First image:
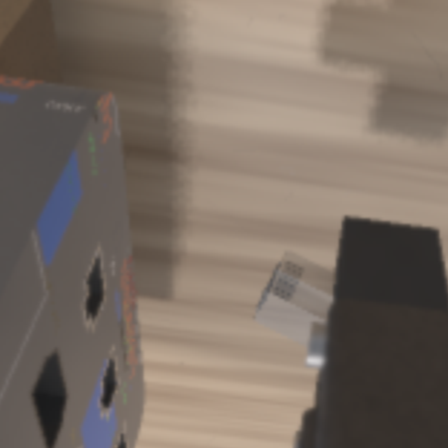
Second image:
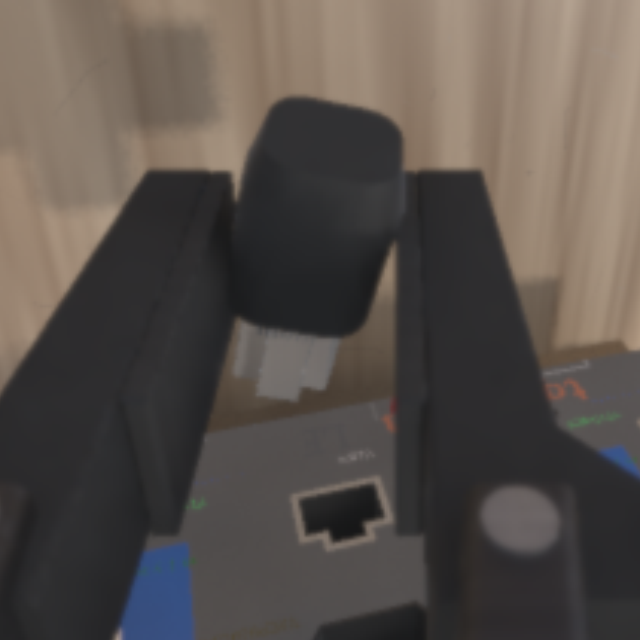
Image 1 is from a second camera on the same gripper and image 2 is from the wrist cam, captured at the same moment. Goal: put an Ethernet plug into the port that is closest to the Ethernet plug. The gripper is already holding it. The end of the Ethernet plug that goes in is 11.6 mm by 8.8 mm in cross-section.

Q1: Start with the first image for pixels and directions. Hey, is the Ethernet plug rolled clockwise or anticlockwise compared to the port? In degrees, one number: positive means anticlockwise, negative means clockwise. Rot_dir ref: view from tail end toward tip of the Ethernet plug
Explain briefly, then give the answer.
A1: Across its tip, its midline runs from (259, 310) to (281, 258)
Matched to the port, that would run from (263, 304) to (277, 263)
So it's rolled about 15° clockwise
Answer: -15
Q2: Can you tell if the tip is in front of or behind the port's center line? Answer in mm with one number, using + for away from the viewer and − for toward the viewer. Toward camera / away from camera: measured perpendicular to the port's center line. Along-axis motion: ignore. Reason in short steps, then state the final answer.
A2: The first image: tip at (270, 284), port at (95, 288)
The second image: tip at (282, 362), port at (341, 508)
Let g be the gap along the axis, d the offset away from the first image's camera, and s the offset downward in the first image
s ≈ -4.4 mm
In the first image it looks 27.5 mm out along the axis: 0.97 g + 0.25 d = 27.5
In the second image it looks -6.6 mm across the axis (right is positive): 0.66 d + 0.75 s = -6.6
Solving: g = 29.6 mm, d = -5.0 mm
Answer: -5.0
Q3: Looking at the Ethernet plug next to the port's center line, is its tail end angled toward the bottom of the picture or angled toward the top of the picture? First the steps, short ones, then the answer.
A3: Tip at (270, 284)
10 mm back along its center line: (323, 310)
If it were straight, that would be at (328, 292)
The difference has a component of 18.9 px toward the bottom of the picture
At about 5.92 px/mm, that's 18.9 / 5.92 = 3.2 mm
Its tail end leans asin(3.2 / 10) = 19° that way, so its tip points toward the top of the picture
Answer: Down
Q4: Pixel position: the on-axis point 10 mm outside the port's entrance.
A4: (154, 296)
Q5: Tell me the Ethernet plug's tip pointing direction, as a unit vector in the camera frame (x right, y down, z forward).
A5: [-0.90, -0.44, 0.02]
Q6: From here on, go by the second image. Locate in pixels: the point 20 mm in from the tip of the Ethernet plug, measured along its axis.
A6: (306, 260)
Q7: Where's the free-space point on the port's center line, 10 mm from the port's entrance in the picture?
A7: (338, 461)
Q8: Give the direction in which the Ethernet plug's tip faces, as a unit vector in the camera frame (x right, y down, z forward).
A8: [-0.23, 0.69, 0.68]
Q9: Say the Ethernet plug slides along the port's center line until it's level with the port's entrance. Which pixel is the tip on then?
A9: (296, 516)
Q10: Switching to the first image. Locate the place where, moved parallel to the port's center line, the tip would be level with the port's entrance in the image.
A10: (92, 261)
